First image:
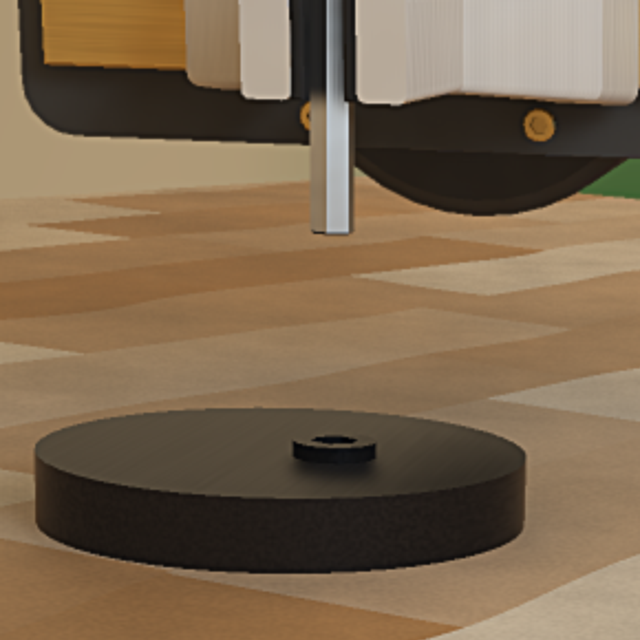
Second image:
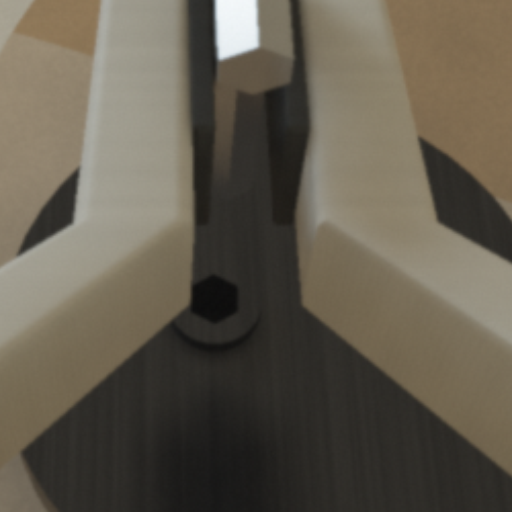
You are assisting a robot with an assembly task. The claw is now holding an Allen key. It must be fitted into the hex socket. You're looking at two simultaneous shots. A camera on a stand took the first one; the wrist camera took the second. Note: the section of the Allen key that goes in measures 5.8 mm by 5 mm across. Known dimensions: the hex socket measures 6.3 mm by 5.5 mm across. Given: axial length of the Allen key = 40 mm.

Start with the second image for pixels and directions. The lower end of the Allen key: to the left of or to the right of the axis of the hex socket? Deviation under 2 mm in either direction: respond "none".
none
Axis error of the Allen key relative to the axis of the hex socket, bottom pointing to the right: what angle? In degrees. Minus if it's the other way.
-1.2
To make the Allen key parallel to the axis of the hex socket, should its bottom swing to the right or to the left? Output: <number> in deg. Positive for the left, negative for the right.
-1.2
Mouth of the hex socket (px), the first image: (334, 440)
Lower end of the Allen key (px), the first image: (332, 233)
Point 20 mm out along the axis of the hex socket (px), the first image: (336, 289)
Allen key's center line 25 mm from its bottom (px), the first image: (332, 37)
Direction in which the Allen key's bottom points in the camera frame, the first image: [-0.05, 0.98, 0.20]
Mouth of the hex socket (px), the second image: (214, 298)
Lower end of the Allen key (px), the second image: (225, 177)
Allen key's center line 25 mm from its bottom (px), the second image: (238, 23)
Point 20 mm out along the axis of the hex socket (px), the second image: (217, 212)
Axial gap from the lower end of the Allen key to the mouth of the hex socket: 27.3 mm
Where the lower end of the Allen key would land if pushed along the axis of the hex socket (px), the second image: (220, 299)
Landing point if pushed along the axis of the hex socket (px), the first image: (329, 439)
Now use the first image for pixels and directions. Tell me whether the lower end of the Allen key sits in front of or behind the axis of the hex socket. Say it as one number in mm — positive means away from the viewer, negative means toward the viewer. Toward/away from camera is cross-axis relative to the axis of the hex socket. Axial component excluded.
0.3
